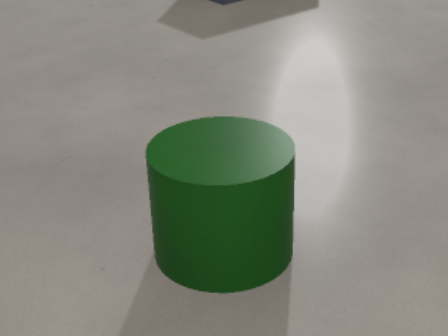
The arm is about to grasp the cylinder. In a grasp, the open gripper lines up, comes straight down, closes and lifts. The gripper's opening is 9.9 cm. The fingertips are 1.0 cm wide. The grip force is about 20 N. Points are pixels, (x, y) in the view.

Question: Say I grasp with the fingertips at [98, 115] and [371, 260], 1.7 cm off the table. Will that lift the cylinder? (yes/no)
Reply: yes
